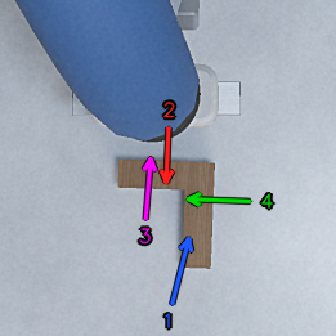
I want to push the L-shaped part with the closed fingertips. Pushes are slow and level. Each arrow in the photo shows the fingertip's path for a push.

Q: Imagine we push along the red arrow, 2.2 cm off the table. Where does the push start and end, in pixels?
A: From (168, 128) to (166, 181)

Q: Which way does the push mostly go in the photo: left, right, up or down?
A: down

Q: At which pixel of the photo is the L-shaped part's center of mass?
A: (181, 198)

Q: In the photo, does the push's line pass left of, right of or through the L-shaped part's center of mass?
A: Left of it

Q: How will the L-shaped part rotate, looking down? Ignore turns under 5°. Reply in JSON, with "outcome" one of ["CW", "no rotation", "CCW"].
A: {"outcome": "CCW"}
